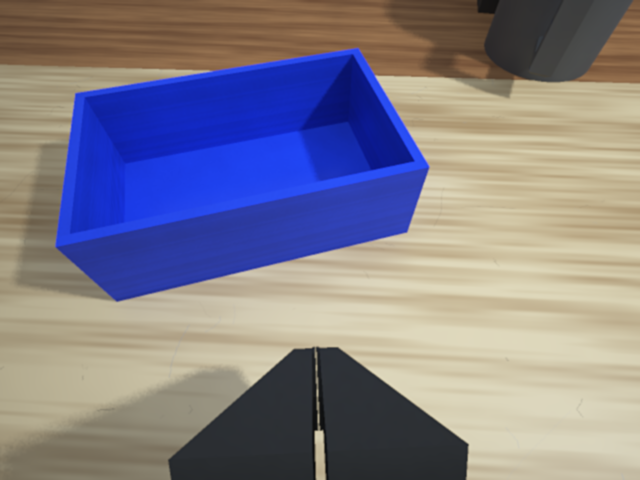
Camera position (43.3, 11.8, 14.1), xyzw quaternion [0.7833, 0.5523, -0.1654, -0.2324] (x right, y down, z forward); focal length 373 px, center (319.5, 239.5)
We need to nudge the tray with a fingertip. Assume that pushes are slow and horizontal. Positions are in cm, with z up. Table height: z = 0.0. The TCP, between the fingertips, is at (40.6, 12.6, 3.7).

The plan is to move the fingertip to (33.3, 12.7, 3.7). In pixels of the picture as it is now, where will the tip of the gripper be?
(255, 175)

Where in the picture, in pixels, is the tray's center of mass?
(248, 173)

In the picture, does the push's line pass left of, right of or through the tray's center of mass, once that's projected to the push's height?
Through it

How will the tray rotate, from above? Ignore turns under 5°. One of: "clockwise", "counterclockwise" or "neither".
neither
